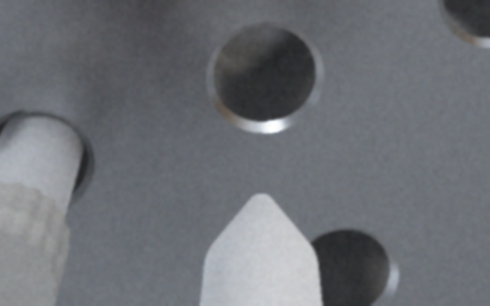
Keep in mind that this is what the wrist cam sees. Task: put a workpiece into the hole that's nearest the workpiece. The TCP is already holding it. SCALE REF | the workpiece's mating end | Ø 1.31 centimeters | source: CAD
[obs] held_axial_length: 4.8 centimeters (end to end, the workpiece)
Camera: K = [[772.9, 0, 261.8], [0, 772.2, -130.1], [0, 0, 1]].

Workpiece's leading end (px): (261, 204)
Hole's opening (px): (265, 77)
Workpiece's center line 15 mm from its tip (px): (261, 292)
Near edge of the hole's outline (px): (258, 29)
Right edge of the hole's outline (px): (316, 69)
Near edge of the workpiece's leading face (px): (259, 193)
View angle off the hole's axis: 26 degrees
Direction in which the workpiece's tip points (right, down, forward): [0.00, -0.22, 0.98]
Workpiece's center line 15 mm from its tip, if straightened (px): (271, 288)
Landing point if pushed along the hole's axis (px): (251, 128)

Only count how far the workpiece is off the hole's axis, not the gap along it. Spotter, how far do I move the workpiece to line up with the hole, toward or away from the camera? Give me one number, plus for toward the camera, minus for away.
+7.9 mm

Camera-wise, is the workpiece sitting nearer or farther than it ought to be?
farther
